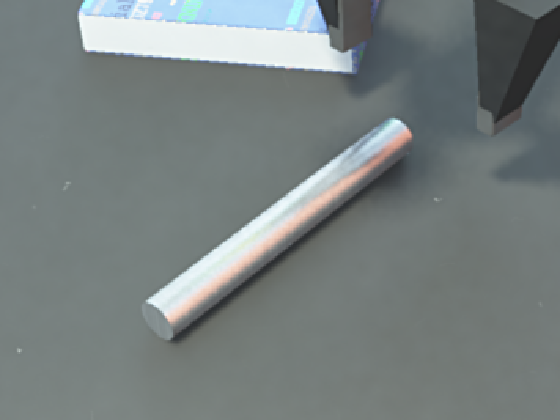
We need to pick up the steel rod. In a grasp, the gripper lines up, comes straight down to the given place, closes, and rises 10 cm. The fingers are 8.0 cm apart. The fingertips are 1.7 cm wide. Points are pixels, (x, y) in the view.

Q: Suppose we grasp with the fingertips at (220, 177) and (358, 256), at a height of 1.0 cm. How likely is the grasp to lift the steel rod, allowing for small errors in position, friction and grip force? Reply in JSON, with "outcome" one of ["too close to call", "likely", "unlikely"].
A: {"outcome": "too close to call"}
